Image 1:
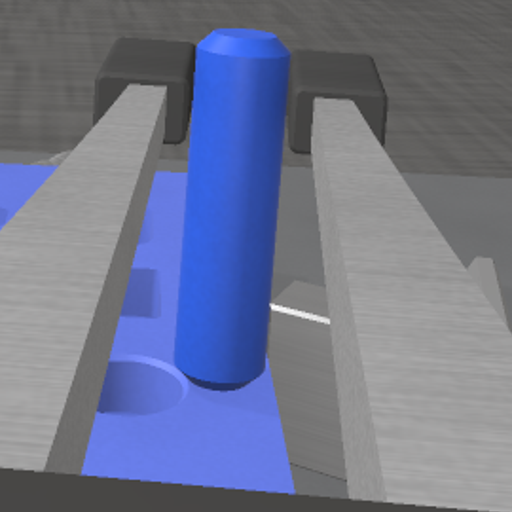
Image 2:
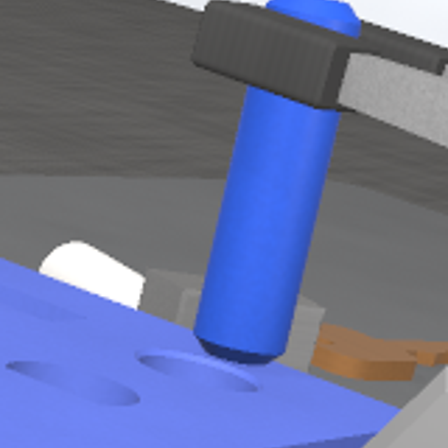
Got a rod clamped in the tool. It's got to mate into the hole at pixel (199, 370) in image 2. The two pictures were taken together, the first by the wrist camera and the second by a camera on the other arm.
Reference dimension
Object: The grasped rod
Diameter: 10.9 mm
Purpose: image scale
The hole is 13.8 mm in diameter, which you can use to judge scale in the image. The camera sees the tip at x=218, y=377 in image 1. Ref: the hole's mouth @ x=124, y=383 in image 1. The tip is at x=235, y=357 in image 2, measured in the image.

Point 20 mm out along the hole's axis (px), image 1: x=134, y=219
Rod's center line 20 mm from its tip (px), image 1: x=230, y=213
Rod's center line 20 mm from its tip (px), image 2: x=274, y=186
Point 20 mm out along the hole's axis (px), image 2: x=244, y=196
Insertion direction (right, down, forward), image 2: [-0.24, 0.92, 0.30]
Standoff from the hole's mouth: 0.3 mm
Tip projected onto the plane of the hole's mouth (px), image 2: x=234, y=359
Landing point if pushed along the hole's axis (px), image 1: x=217, y=380

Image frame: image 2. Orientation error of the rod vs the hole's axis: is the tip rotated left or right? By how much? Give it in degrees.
2° right

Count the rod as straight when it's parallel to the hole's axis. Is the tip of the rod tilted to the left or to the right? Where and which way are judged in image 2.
The tip is tilted to the right.

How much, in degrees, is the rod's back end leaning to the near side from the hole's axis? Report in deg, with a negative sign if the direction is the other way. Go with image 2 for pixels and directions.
-2

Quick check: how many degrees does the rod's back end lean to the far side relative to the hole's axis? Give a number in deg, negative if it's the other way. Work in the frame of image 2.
2

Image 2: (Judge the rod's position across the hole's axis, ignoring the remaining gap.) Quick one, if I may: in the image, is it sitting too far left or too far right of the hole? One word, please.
right

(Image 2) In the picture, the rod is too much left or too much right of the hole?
Too much right

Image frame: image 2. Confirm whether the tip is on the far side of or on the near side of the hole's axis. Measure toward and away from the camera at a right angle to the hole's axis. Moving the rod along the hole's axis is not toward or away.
Far side

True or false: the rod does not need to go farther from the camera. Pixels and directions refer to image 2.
True
